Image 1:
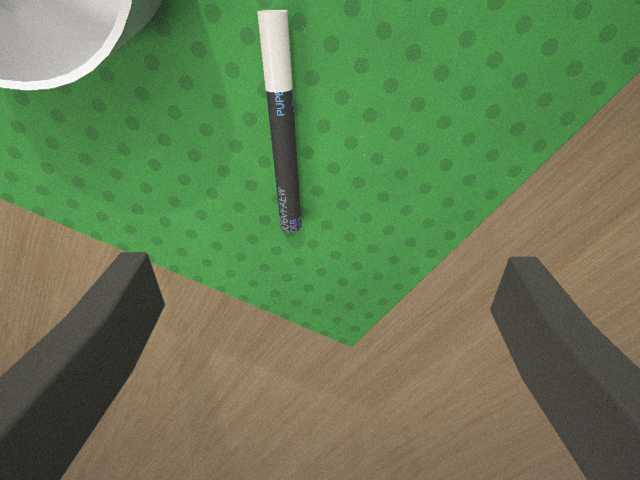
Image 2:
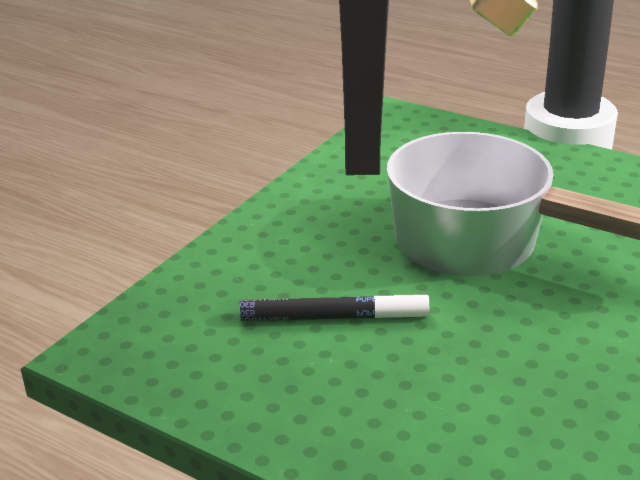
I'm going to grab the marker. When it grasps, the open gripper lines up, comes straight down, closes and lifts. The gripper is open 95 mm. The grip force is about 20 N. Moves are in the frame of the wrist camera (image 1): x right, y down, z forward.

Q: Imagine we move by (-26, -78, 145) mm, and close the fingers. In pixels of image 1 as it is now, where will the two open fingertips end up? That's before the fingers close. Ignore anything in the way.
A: (212, 140) and (356, 141)

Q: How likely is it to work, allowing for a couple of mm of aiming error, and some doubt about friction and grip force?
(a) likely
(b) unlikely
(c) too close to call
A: a

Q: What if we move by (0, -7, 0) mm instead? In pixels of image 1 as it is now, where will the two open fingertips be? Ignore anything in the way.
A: (157, 255) and (498, 259)
